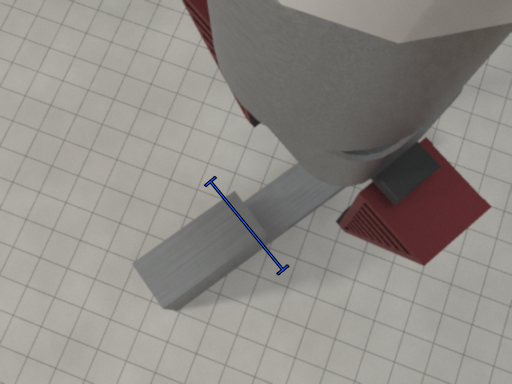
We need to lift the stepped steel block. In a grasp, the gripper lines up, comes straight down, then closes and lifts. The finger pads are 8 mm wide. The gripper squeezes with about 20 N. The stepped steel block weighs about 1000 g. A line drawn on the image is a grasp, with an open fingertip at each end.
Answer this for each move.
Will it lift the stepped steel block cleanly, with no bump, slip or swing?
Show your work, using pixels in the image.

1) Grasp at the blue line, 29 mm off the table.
Open fingertips: (210, 181) and (282, 269)
Way in: clear.
The fingers overlap it by 26 mm from their tips.
Width at the pads: 26 mm
Once gripped, the pads press on it head-on.
Weight: about 1000 g
Center of mass: (242, 229), 4 mm horizontally from the middle of where it's gripped
The pads can hold that.
Answer: Yes
